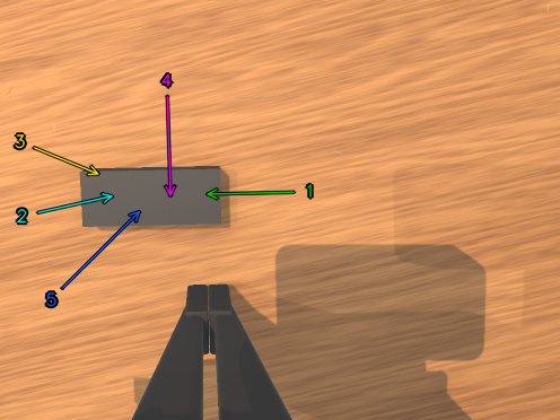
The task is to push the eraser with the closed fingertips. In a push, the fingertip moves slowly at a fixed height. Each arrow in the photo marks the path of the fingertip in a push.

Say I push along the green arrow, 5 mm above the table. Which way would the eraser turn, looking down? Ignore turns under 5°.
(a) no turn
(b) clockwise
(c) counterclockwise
a

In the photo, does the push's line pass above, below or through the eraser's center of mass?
Through it

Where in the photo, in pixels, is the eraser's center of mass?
(152, 195)
